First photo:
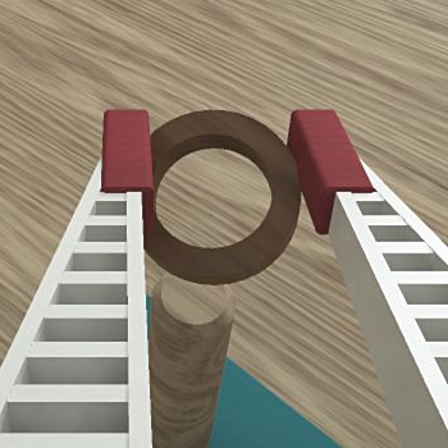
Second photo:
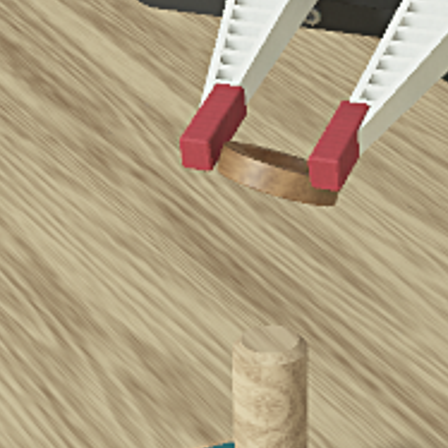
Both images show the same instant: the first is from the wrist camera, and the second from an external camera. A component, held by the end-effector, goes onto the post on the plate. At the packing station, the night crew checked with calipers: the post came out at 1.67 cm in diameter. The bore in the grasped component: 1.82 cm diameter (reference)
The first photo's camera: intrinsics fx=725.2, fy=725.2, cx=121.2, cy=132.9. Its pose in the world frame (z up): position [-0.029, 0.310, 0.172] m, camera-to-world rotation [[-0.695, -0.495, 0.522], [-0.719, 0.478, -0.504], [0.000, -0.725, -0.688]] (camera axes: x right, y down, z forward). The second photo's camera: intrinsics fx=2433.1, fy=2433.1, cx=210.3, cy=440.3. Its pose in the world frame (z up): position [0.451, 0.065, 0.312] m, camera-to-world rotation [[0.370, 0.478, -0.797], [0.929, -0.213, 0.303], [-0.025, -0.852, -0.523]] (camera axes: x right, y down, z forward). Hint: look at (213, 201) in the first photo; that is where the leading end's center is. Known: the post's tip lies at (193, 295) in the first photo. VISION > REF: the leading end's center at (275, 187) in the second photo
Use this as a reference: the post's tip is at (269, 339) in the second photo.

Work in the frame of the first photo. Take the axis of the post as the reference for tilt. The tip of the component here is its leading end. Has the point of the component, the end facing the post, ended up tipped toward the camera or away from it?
Away from it
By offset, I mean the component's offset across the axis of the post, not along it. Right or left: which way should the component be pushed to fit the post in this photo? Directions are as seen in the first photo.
It should be pushed to the left.
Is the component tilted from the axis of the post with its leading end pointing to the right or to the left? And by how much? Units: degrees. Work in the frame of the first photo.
right, 6 degrees
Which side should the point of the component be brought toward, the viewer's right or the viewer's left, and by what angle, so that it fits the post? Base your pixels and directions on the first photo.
The viewer's left, 6°
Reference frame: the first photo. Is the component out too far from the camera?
No
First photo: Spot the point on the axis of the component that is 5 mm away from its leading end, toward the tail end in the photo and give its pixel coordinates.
(211, 190)
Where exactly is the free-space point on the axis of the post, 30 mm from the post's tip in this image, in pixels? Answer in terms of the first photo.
(206, 193)
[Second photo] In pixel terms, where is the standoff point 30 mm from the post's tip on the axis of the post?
(268, 216)
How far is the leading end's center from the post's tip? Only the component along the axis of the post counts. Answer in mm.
34.3 mm
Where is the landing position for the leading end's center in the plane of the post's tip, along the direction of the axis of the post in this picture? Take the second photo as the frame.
(277, 327)
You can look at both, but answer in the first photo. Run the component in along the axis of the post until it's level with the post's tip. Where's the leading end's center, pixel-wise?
(197, 320)
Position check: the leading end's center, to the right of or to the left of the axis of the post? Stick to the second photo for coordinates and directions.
right
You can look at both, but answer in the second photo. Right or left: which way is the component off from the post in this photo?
It's off to the right.
